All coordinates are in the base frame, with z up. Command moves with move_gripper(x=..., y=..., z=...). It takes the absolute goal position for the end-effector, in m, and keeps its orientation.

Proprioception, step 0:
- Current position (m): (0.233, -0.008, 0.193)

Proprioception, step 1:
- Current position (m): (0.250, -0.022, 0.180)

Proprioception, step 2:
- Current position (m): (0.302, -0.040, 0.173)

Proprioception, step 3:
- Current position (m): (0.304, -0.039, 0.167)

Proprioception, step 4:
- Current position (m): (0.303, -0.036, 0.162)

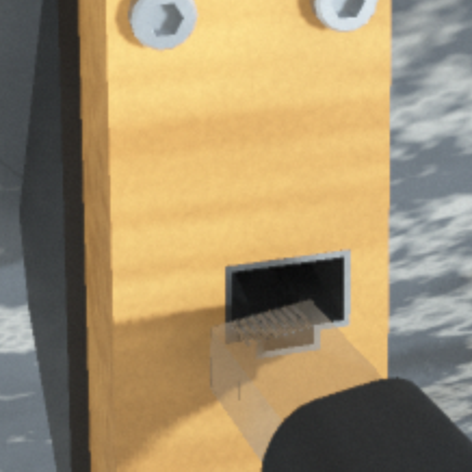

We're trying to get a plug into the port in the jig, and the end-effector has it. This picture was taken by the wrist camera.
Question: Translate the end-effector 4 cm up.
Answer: move_gripper(x=0.303, y=-0.036, z=0.202)
